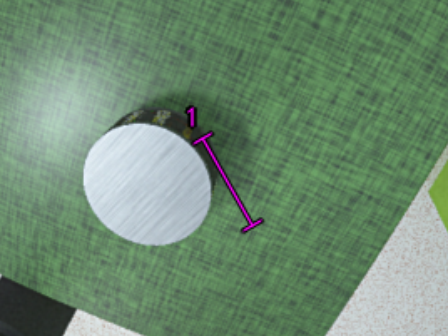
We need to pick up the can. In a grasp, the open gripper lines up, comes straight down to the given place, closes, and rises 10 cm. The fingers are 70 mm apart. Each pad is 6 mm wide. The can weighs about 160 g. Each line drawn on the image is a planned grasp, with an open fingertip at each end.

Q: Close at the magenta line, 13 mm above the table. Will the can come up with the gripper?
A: No
